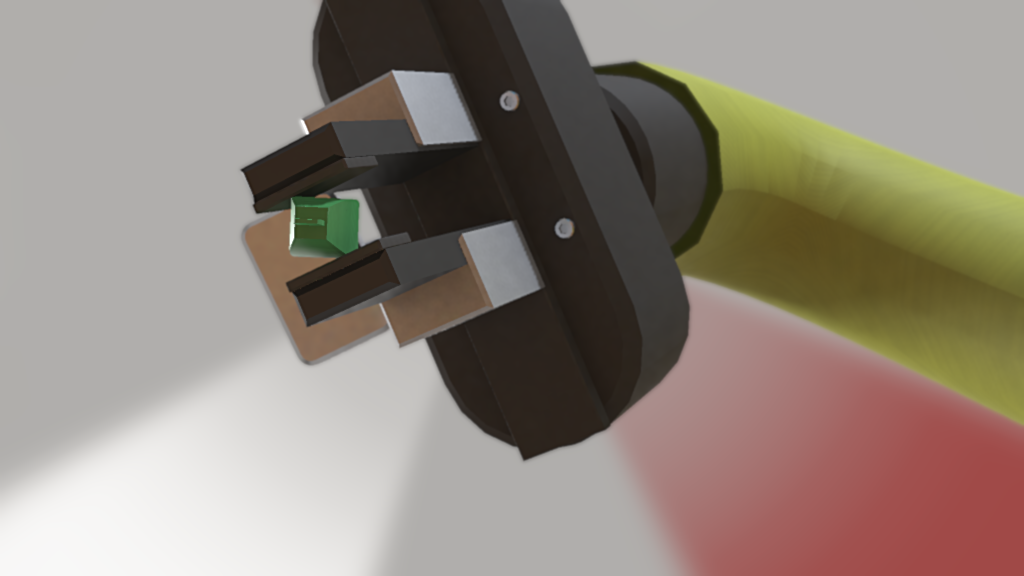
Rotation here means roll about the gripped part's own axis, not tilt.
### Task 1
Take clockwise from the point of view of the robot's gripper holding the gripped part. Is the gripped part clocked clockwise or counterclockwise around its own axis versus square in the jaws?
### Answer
Counterclockwise

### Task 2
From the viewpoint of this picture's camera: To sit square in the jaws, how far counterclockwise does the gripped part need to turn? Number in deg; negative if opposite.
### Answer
25.6
